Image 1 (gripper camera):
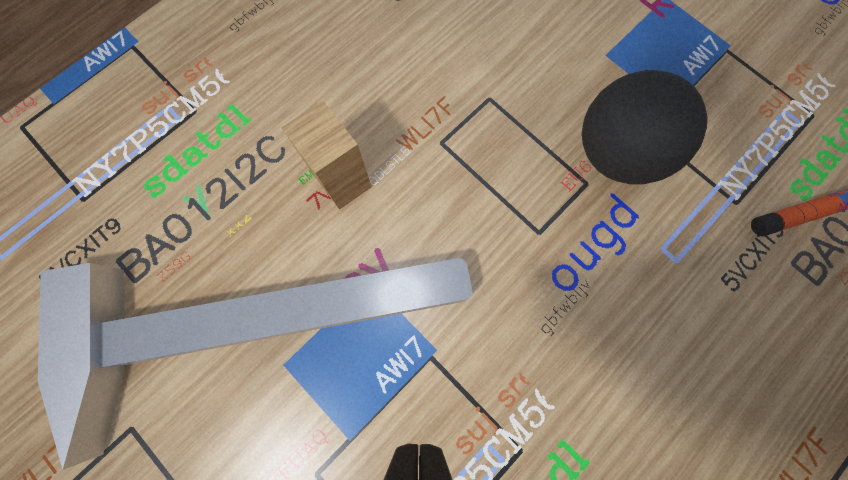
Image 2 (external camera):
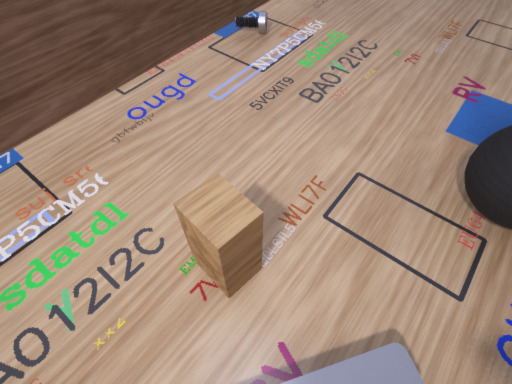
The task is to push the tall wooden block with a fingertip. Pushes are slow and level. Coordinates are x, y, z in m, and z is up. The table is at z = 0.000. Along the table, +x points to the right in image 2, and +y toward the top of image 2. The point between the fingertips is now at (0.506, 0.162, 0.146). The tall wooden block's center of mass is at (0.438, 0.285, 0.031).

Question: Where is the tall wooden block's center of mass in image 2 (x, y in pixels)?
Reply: (223, 240)

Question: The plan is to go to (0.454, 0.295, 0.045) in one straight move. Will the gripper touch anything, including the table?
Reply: Yes
